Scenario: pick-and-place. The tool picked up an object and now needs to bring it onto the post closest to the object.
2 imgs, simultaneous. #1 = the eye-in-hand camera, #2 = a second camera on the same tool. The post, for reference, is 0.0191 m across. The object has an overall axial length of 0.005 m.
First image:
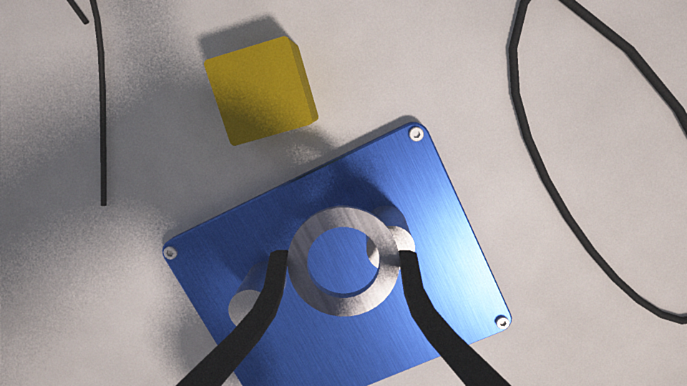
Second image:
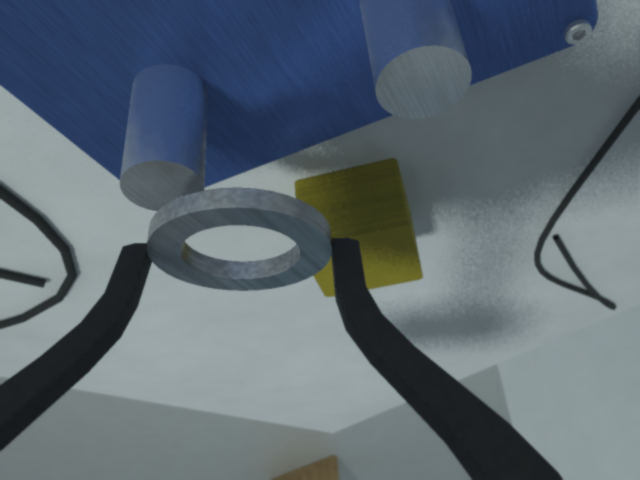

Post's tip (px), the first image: (390, 248)
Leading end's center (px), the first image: (343, 259)
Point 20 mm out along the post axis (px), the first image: (394, 268)
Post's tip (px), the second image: (162, 187)
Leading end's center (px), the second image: (241, 235)
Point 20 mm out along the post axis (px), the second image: (156, 261)
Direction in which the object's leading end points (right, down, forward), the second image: [-0.04, -0.88, 0.47]
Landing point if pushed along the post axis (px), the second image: (241, 186)
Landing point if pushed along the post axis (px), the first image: (344, 246)
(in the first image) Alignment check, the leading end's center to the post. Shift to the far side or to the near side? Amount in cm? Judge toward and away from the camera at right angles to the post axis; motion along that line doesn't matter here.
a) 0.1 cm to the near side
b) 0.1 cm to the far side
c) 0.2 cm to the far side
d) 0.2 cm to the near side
c
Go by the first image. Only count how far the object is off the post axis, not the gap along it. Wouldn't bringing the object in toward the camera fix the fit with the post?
No
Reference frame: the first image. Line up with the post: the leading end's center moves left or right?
Right
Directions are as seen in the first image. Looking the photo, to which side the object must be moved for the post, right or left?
Right
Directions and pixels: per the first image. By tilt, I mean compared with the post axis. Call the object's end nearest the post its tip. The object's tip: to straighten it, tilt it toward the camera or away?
Toward, by 5°.
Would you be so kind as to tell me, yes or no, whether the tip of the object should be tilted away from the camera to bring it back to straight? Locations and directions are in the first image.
No
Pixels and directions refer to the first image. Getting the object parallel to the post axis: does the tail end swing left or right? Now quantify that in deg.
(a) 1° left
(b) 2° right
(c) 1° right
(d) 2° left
d
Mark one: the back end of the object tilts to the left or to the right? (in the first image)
right
